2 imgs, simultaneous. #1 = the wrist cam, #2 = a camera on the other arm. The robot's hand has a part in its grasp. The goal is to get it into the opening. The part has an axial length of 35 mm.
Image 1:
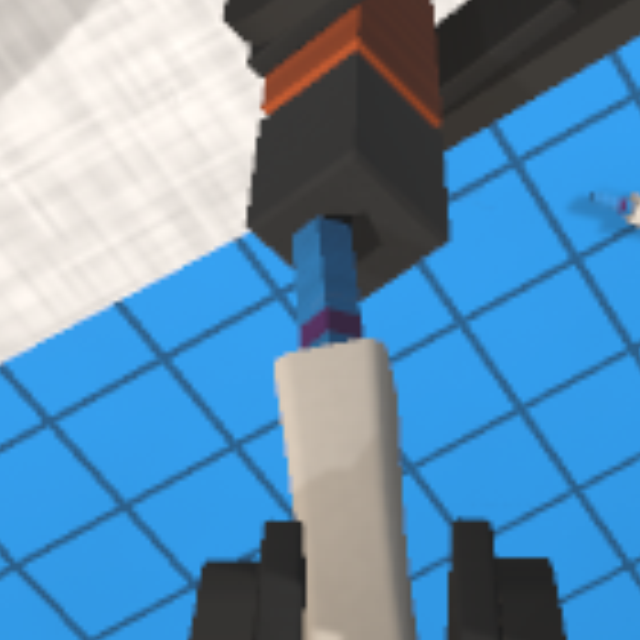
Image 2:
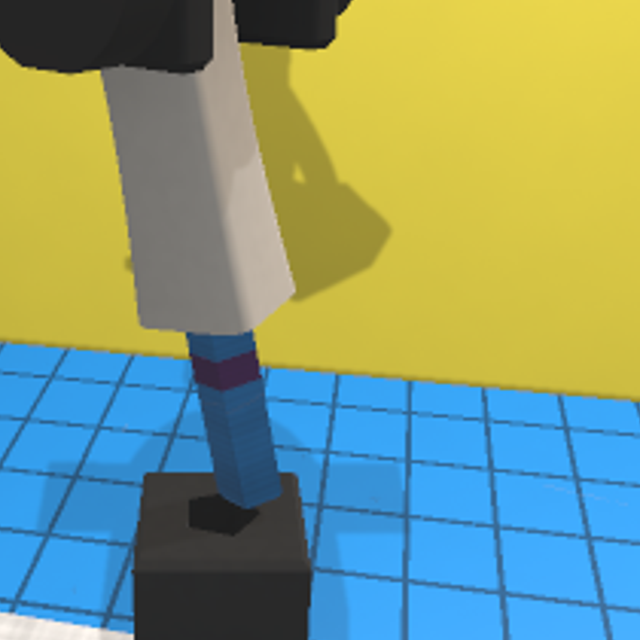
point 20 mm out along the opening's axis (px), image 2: (222, 146)
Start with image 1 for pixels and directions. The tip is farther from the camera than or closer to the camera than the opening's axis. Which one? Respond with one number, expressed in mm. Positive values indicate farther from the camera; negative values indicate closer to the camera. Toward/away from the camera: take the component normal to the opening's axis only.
-0.9
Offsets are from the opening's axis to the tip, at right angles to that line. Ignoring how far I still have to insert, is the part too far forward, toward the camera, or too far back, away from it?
It's too far forward.
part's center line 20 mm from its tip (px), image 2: (183, 127)
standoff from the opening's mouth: 1.0 mm
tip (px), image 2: (253, 491)
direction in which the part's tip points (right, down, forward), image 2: [0.18, 0.91, 0.37]
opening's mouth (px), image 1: (348, 238)
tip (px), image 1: (322, 235)
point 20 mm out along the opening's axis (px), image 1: (340, 498)
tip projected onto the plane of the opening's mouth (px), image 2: (252, 507)
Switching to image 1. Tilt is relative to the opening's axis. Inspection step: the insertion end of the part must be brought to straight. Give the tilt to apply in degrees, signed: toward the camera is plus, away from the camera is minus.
-8°
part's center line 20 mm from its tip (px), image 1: (352, 538)
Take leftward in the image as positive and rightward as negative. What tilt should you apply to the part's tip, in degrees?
-6°
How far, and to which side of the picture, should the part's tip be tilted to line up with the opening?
6° to the right
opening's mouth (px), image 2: (221, 512)
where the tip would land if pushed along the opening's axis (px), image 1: (322, 225)
